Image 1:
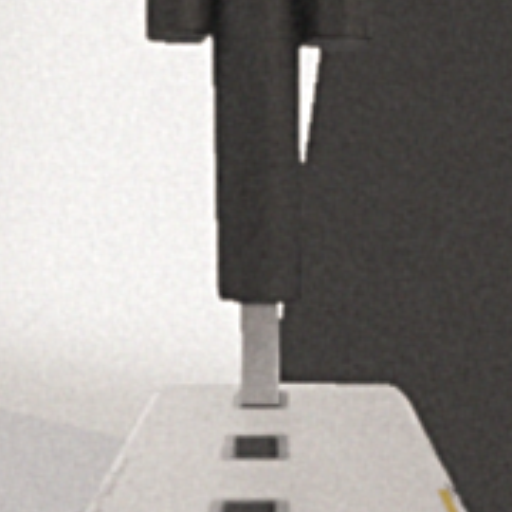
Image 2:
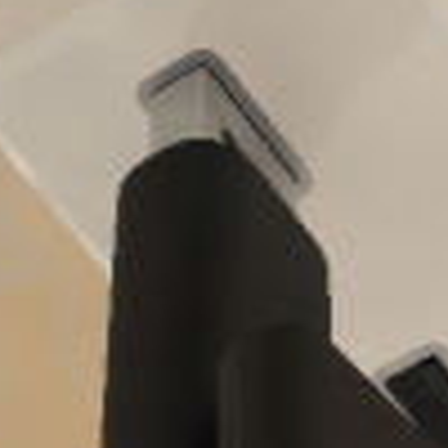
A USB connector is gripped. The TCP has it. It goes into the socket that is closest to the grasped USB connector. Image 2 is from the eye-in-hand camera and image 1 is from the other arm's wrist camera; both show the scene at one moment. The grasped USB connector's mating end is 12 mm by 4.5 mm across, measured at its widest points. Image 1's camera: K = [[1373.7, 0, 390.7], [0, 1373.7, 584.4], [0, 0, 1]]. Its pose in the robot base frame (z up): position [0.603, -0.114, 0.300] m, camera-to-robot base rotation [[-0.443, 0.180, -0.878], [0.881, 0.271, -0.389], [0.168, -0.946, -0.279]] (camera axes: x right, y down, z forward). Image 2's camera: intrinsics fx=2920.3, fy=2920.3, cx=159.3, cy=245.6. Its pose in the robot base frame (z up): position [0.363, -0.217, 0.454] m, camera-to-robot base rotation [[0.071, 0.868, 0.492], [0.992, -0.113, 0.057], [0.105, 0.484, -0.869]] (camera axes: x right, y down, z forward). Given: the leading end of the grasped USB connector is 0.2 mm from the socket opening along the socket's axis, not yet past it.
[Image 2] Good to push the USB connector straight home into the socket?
Yes. It's lined up and straight, so guide it straight in.

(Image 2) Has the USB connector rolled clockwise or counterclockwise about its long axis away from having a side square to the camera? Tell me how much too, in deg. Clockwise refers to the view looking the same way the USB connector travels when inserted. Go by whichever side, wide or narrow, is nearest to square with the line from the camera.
Counterclockwise, 35°

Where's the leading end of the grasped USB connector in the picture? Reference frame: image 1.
(260, 397)

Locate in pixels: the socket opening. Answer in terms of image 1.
(260, 399)

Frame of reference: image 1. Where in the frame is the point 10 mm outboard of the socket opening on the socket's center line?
(260, 316)

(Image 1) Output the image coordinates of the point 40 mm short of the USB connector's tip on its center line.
(256, 49)

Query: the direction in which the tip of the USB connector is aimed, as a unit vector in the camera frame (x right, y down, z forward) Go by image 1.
[-0.02, 0.96, 0.29]

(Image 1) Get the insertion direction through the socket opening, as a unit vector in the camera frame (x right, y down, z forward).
[-0.02, 0.96, 0.29]

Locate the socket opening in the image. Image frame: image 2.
(225, 138)

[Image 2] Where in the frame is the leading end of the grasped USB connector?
(225, 139)

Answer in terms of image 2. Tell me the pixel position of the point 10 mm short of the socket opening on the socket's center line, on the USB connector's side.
(225, 216)

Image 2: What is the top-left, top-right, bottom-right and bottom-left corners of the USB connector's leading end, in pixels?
(149, 94), (203, 62), (298, 184), (246, 213)

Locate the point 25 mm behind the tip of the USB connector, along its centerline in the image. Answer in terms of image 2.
(222, 348)

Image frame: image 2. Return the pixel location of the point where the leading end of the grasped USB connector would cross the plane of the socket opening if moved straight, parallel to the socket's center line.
(225, 138)

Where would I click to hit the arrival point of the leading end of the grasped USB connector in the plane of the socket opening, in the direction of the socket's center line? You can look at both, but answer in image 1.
(260, 399)
